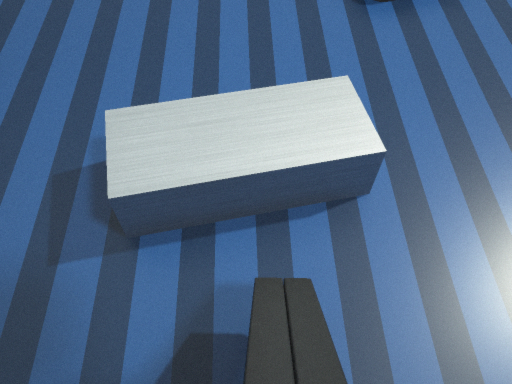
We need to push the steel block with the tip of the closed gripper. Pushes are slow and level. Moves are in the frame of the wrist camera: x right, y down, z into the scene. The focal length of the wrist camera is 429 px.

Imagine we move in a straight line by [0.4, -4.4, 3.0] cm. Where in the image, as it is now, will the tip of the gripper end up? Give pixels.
[288, 132]

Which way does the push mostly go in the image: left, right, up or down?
up

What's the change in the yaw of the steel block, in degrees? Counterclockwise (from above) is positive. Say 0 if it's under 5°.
30
